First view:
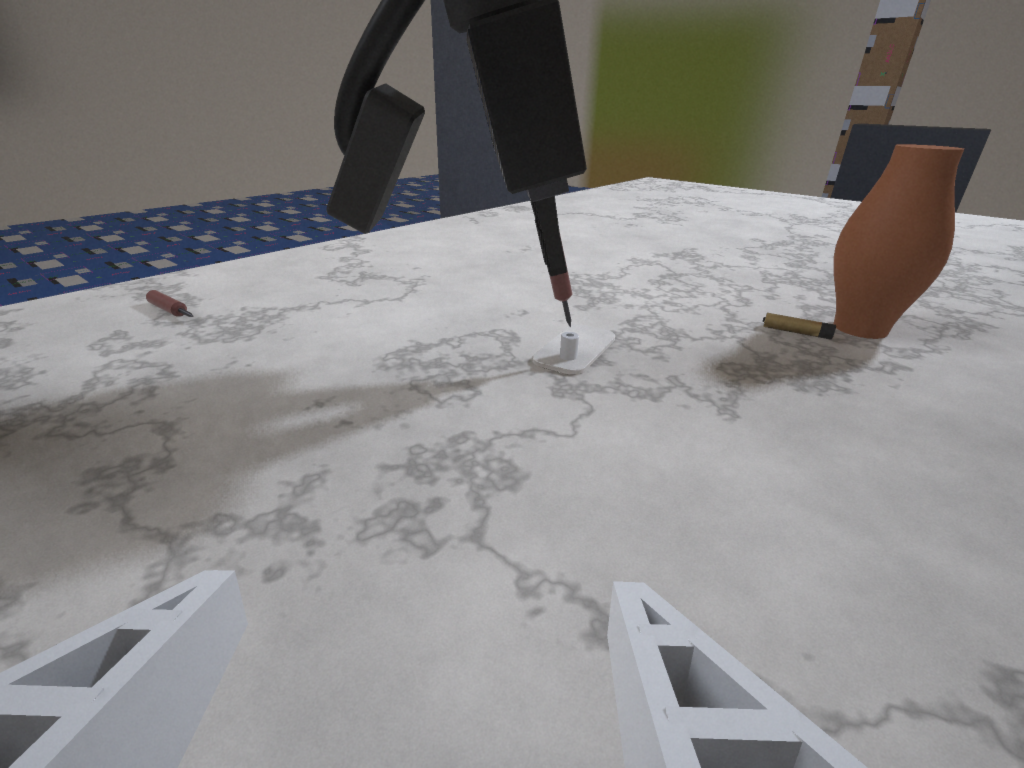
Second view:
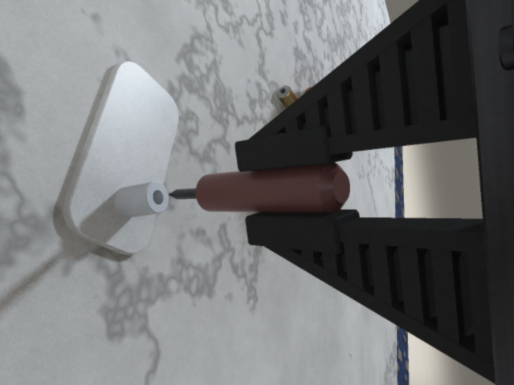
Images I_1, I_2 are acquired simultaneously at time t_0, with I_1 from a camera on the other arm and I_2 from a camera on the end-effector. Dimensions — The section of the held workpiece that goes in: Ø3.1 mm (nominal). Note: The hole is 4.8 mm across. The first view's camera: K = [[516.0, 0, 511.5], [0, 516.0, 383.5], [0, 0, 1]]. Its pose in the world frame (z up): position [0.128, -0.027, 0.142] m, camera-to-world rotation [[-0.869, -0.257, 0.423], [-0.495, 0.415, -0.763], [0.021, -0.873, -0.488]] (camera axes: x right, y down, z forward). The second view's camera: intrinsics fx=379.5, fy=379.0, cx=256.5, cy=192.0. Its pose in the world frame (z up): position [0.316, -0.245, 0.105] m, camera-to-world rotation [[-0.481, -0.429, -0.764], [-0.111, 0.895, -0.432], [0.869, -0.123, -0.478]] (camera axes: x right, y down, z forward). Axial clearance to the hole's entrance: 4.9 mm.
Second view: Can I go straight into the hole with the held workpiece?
Not yet. Swing the held workpiece's rear end 4° up in the image and 16° farther from the camera, pivoting on its tip. Then push it straight in.
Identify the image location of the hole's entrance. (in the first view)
[570, 335]
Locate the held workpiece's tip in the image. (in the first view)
[570, 327]
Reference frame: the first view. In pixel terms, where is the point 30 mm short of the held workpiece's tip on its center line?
[560, 281]
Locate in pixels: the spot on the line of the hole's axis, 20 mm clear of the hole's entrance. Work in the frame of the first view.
[572, 303]
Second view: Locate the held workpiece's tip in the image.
[169, 194]
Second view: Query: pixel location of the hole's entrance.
[158, 197]
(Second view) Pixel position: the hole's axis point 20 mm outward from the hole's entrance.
[207, 189]
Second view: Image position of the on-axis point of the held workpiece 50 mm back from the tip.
[291, 189]
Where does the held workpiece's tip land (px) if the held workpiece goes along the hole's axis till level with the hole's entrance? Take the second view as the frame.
[157, 196]
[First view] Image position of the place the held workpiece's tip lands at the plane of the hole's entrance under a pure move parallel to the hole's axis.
[569, 334]
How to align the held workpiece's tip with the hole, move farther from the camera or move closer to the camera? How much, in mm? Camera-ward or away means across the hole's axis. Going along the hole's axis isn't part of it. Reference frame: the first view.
Closer, 0.2 mm
